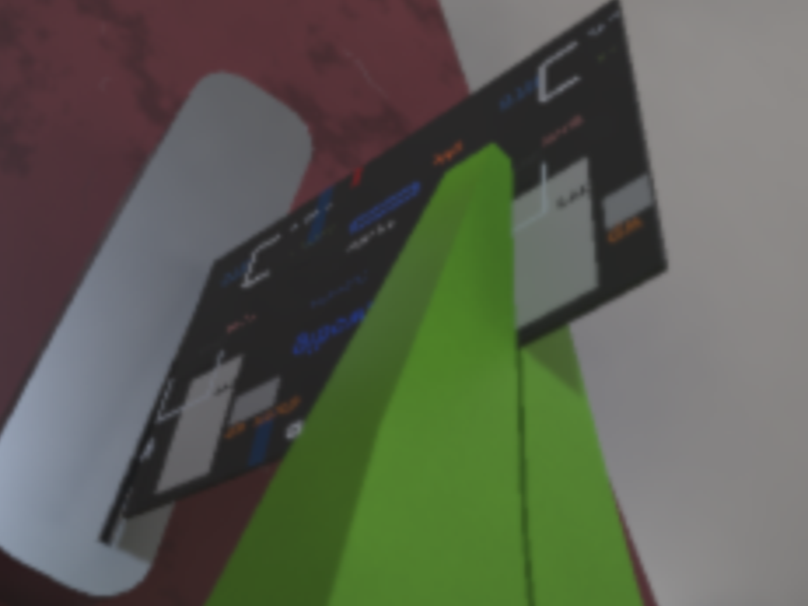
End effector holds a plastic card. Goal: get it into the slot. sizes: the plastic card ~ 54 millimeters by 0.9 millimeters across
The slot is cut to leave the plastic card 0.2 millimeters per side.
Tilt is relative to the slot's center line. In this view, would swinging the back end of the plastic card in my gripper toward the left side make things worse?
No
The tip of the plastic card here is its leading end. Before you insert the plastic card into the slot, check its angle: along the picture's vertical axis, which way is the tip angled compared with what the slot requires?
Down
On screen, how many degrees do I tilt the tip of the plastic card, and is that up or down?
6.7°, up
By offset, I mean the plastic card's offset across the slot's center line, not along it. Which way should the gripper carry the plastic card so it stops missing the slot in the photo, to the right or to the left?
It should carry it to the right.
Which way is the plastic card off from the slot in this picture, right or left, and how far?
Left, 1.0 mm
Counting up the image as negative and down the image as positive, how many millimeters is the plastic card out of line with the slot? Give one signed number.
-1.0 mm
